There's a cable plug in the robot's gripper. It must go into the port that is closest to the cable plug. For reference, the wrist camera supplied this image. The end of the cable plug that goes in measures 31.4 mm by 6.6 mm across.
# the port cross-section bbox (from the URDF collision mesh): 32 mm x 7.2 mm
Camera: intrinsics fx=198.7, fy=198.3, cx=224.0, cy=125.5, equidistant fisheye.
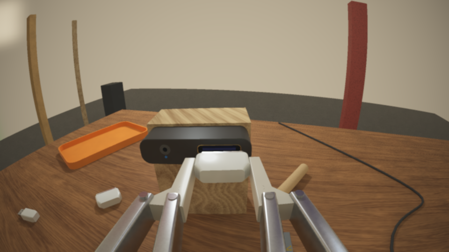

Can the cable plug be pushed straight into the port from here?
Not yet. Move the cable plug 2.3 mm left and 0.7 mm away from the camera. Then guide it straight in.
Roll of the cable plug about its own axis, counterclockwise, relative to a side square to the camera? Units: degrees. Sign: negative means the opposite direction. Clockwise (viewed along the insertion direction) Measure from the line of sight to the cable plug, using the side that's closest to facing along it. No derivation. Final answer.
1
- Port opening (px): (219, 149)
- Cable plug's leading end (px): (222, 155)
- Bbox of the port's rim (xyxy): [197, 145, 240, 153]
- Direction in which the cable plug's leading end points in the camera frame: [-0.01, -0.36, 0.93]
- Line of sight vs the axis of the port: 28 degrees
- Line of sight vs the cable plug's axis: 30 degrees
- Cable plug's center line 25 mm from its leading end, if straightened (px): (221, 176)
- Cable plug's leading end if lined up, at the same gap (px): (218, 156)
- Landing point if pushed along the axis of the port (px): (222, 148)
